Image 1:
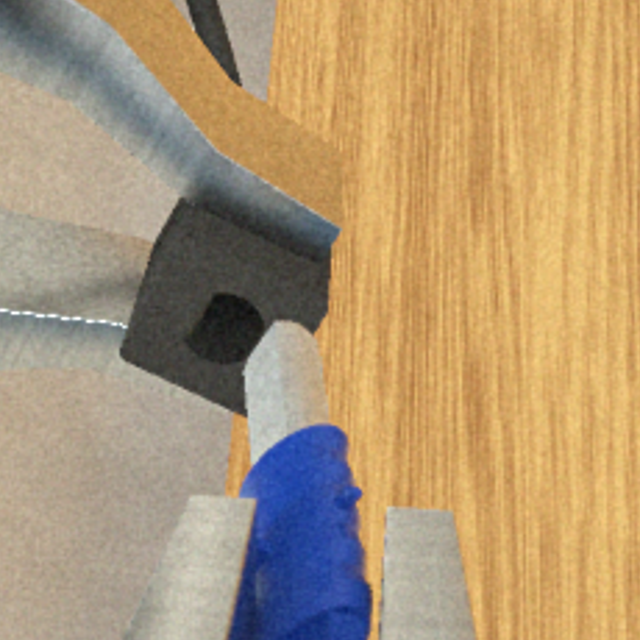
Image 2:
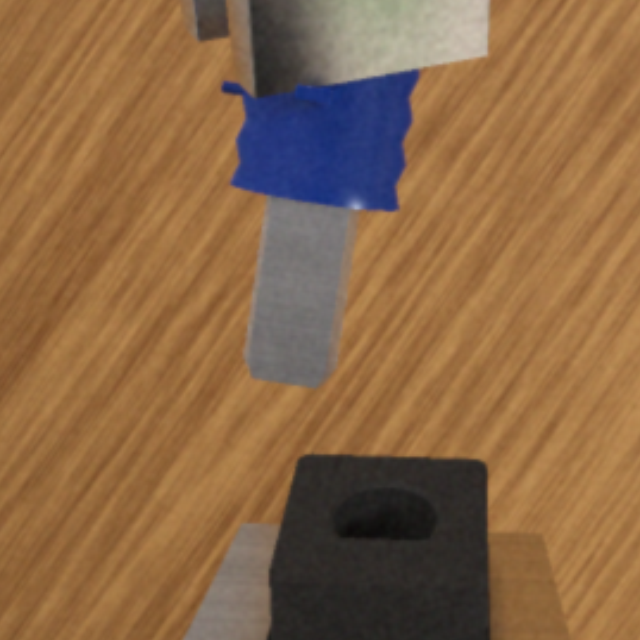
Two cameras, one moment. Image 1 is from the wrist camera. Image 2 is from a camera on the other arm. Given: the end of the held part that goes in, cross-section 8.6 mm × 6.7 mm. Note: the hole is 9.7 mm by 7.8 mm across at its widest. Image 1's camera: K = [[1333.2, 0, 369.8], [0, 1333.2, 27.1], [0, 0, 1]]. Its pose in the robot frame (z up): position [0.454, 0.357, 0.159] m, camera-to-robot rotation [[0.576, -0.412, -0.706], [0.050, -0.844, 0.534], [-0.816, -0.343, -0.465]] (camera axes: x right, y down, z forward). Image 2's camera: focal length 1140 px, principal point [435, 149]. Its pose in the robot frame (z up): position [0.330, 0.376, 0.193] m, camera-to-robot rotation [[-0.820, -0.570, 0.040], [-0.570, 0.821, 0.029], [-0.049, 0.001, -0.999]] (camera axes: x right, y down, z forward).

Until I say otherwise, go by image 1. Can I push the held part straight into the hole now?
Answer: No. Tilt the held part's rear end 11 degrees left and 12 degrees closer to the camera, pivoting on its tip. Shift the held part 6.3 mm left and 7.6 mm farther from the camera. Then push it straight in.
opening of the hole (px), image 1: [223, 331]
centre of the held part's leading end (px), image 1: [278, 343]
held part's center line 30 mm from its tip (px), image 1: [306, 597]
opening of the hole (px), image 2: [385, 515]
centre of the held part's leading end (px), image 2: [287, 377]
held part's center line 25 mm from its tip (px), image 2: [327, 109]
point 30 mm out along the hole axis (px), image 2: [385, 215]
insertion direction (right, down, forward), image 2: [-0.01, 0.95, 0.32]
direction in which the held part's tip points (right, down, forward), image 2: [-0.15, 0.98, 0.09]
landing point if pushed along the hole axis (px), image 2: [291, 490]
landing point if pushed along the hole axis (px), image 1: [285, 283]
